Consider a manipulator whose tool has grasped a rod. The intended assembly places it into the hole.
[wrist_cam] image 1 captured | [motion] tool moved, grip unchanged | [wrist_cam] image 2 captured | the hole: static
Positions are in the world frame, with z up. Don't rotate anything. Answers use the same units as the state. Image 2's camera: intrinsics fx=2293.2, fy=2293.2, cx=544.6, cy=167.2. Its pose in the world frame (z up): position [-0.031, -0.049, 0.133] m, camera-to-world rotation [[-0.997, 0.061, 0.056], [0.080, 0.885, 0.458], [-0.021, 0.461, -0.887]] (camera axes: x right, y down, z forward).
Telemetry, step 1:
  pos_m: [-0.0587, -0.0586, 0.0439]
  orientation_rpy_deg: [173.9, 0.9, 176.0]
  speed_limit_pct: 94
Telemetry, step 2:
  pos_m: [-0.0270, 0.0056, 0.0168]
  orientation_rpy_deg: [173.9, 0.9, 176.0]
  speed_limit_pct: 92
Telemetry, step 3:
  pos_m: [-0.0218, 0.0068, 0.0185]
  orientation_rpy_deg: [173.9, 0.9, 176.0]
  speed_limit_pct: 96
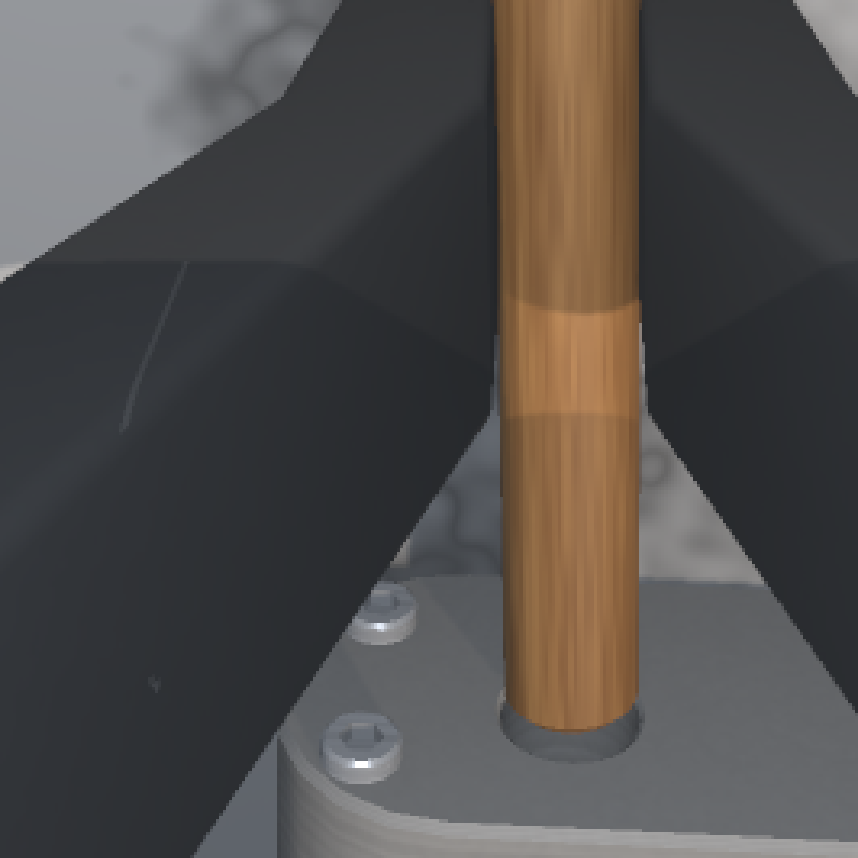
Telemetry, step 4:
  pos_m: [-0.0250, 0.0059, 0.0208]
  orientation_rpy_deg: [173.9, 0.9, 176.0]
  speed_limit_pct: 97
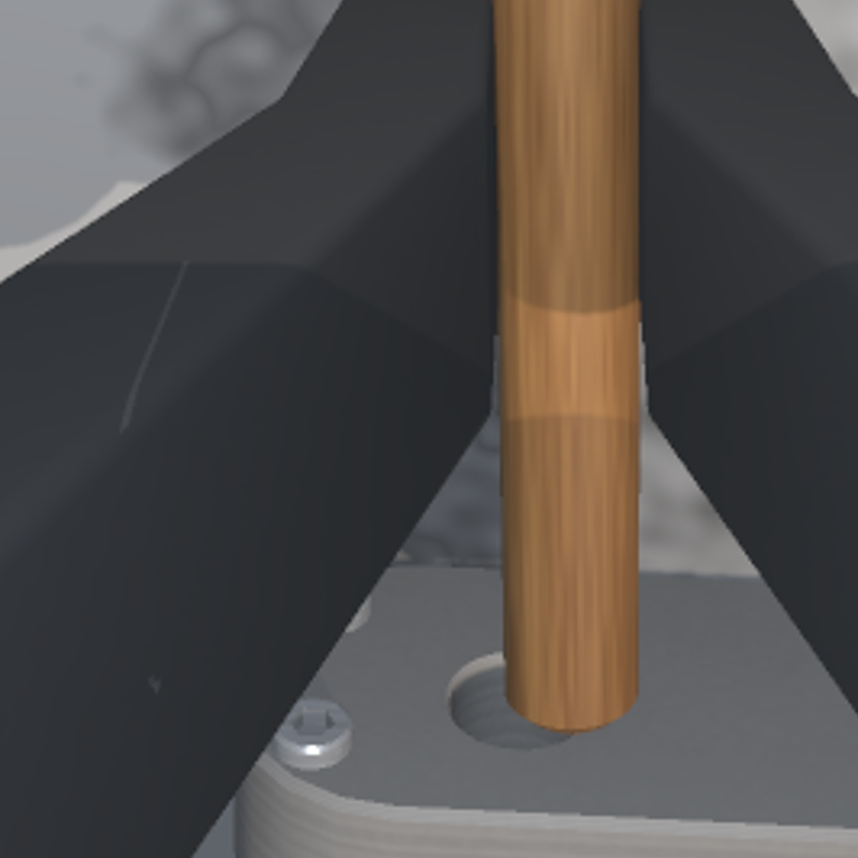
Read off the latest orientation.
[173.9, 0.9, 176.0]
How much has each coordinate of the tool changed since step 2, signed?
[0.0020, 0.0003, 0.0040]
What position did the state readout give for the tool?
[-0.0250, 0.0059, 0.0208]
